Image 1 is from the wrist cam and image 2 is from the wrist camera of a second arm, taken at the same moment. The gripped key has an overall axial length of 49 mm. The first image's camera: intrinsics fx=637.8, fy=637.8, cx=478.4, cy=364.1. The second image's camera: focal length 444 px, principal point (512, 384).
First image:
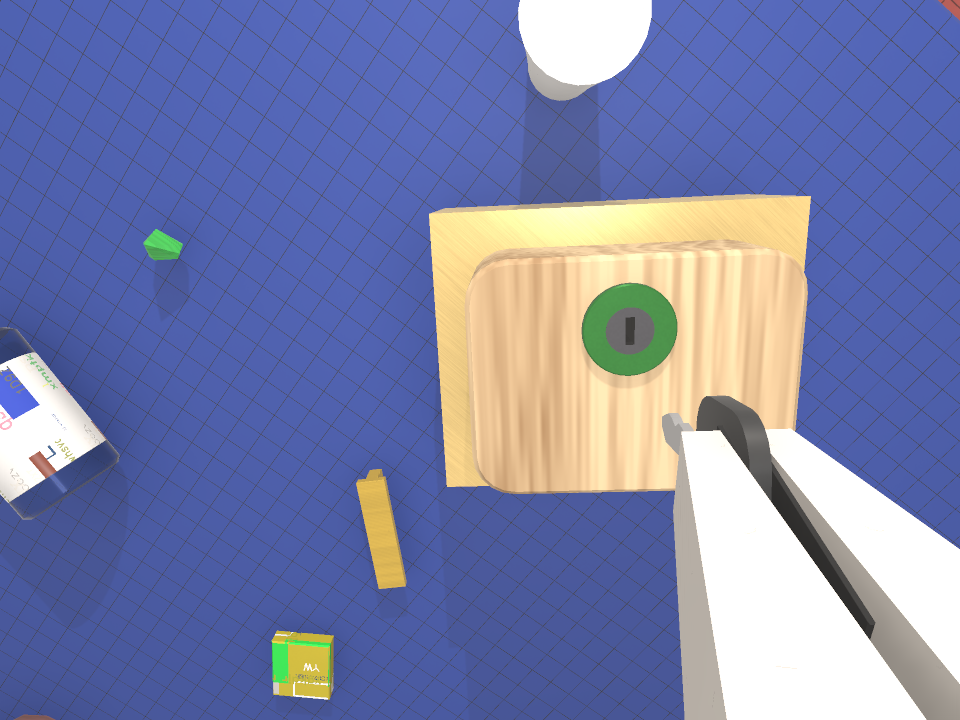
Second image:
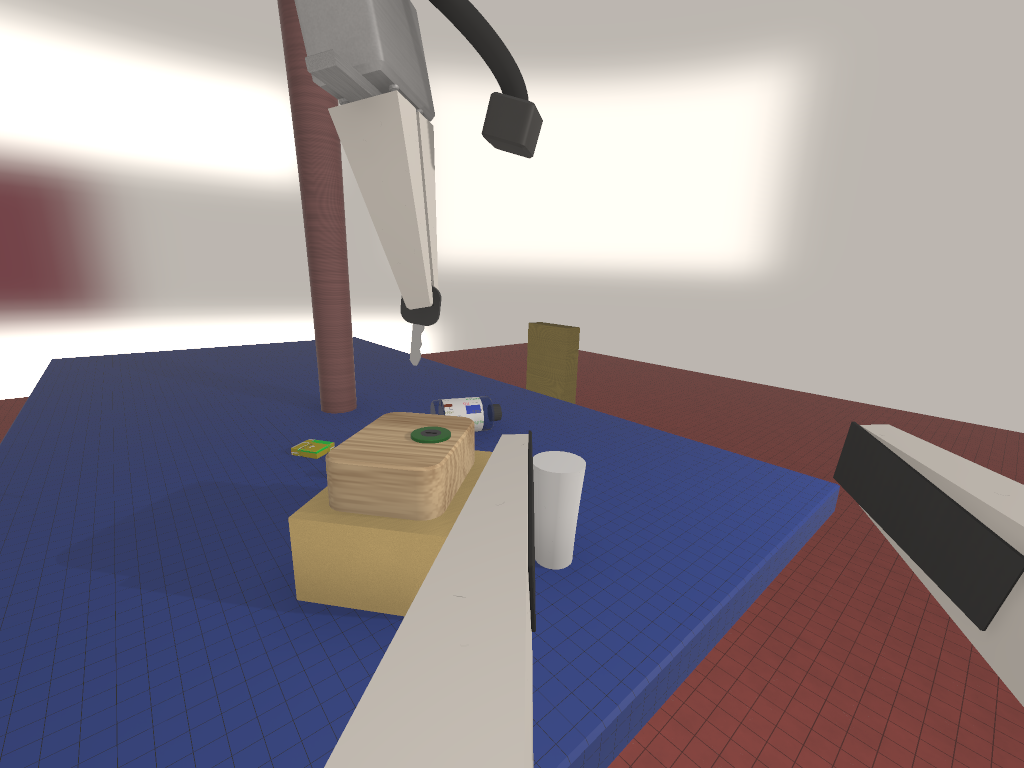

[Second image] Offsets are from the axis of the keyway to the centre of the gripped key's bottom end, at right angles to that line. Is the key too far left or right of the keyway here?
left
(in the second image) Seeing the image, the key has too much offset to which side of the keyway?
The left
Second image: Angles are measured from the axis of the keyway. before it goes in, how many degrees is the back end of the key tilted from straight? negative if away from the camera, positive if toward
+3°
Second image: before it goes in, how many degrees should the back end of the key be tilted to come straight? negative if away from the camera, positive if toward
-3°
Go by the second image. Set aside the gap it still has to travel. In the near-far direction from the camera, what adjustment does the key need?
Move it nearer the camera.
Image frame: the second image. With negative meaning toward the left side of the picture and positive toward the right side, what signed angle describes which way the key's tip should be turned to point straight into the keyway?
+6°
